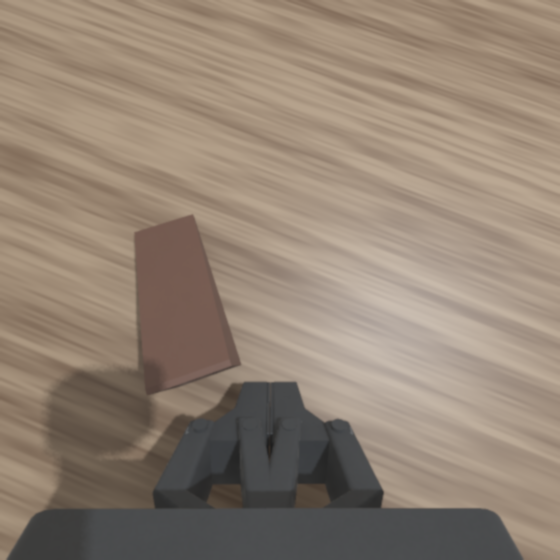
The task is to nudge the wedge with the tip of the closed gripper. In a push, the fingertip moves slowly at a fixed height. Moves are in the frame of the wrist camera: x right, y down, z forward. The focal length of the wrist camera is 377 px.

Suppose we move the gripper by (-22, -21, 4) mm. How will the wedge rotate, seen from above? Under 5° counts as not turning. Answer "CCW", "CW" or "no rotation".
no rotation
